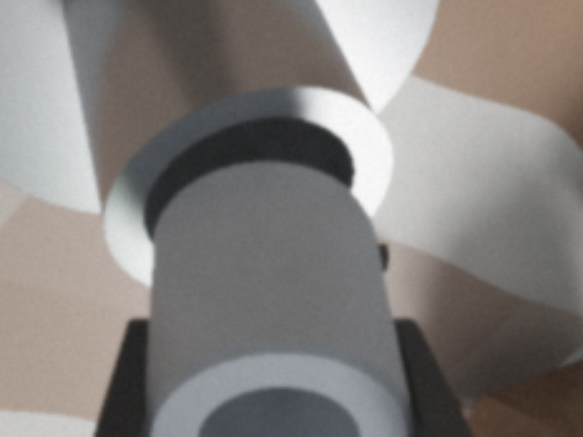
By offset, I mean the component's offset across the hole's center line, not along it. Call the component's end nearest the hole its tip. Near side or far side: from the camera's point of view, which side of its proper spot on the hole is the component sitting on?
Far side

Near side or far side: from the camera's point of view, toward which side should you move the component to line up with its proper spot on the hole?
Near side

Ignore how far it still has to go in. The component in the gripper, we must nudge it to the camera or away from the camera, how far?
To the camera, 3.8 mm.

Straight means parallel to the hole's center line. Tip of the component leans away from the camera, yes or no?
Yes

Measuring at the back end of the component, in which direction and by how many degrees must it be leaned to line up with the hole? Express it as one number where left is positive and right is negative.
-11.4°

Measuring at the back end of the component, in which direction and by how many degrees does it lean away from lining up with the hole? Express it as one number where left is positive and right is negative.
+11.4°

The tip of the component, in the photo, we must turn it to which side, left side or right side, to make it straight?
left
